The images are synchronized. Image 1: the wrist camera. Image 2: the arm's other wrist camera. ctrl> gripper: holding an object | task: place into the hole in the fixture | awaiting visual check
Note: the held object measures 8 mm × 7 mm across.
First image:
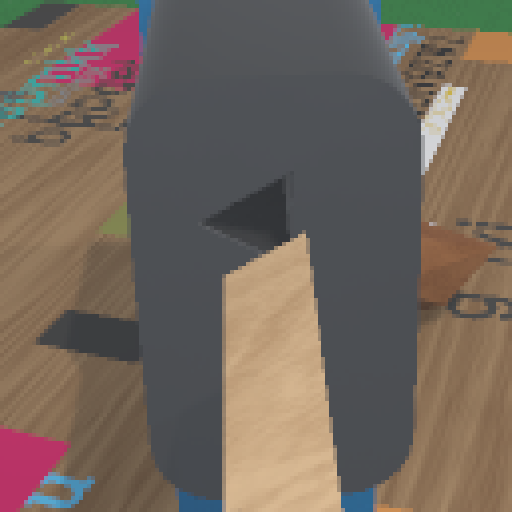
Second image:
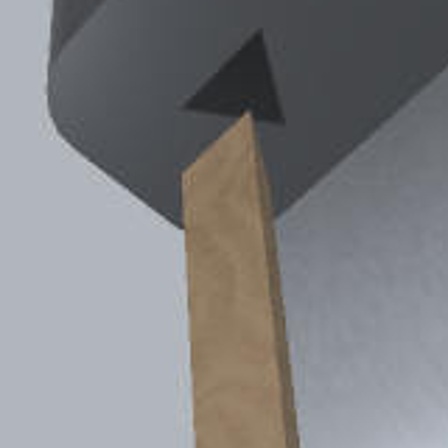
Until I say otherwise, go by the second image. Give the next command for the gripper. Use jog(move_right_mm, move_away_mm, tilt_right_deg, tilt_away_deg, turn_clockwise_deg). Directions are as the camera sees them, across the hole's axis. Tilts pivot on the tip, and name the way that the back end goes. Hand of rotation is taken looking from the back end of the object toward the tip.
jog(1.4, 0.4, 0, 0, -1)
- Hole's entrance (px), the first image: [261, 221]
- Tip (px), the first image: [278, 274]
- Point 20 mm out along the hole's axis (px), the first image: [268, 333]
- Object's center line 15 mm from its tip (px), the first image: [286, 372]
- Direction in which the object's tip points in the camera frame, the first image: [-0.01, -0.32, 0.95]
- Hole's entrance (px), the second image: [242, 88]
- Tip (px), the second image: [233, 158]
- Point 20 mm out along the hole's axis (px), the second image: [255, 212]
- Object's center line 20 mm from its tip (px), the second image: [246, 299]
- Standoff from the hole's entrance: 11.9 mm
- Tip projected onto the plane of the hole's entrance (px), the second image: [227, 87]
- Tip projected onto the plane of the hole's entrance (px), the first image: [273, 213]
